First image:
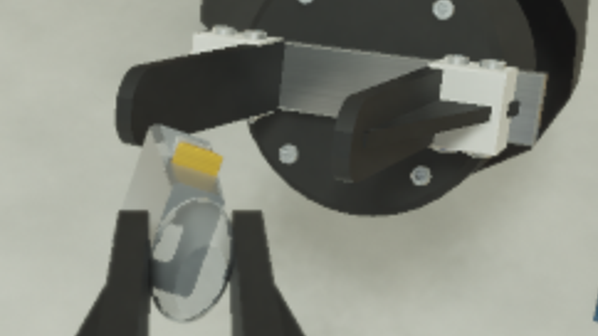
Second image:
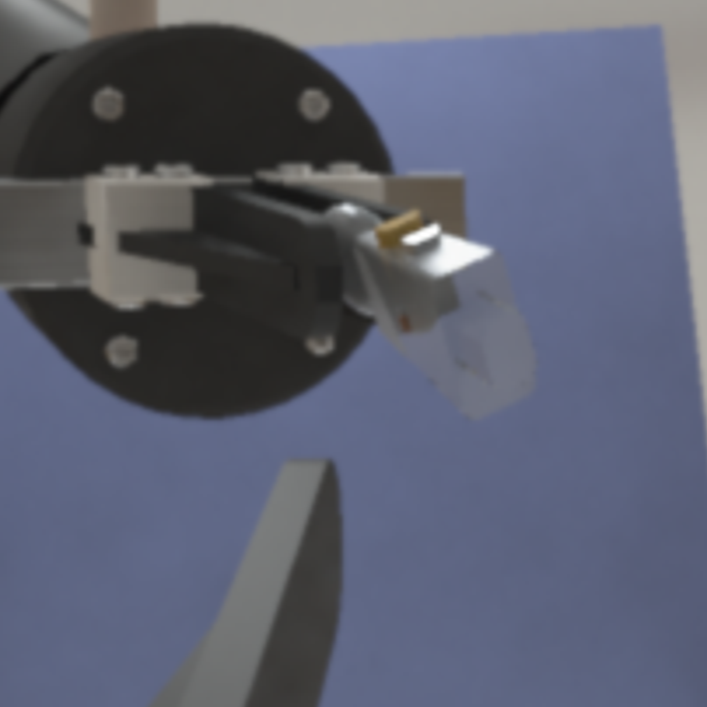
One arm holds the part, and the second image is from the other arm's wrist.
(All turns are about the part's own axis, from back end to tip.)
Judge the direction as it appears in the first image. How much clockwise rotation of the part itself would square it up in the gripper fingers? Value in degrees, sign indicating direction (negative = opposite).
-19
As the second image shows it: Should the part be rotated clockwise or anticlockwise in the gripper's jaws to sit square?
clockwise
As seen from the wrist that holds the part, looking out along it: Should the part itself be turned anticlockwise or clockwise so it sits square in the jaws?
anticlockwise
